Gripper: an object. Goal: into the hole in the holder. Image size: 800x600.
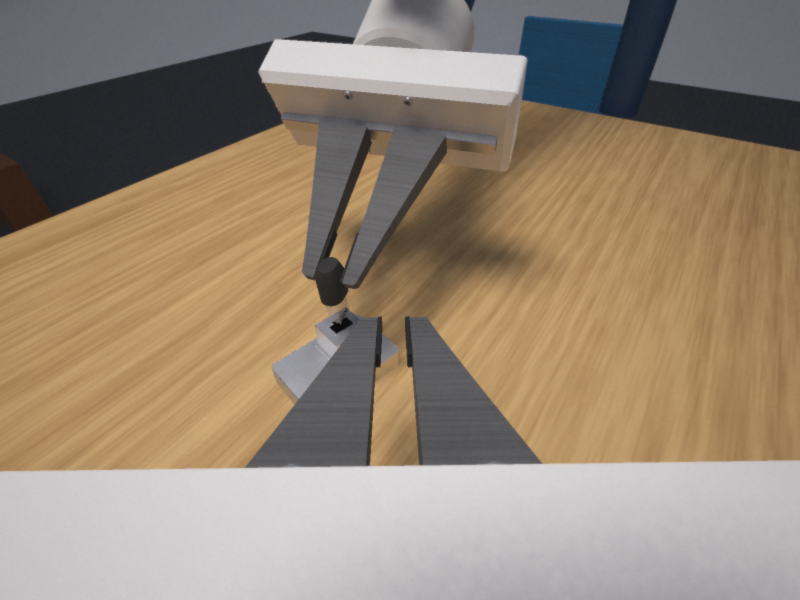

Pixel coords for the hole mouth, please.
(341, 325)
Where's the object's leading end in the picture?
(339, 315)
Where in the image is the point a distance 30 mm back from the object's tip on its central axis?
(329, 273)
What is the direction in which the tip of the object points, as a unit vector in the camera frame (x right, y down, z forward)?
[0.06, 0.72, 0.69]
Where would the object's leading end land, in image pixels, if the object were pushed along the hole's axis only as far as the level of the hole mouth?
(341, 325)
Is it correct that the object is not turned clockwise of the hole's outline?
Yes
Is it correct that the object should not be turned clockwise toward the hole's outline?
No
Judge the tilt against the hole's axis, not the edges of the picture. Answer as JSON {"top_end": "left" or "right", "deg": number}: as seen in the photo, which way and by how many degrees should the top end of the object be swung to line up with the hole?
{"top_end": "right", "deg": 3}
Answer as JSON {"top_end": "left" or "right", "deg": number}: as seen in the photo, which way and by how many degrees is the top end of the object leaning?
{"top_end": "left", "deg": 3}
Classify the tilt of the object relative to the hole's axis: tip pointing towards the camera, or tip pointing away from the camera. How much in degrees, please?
Away, 1°
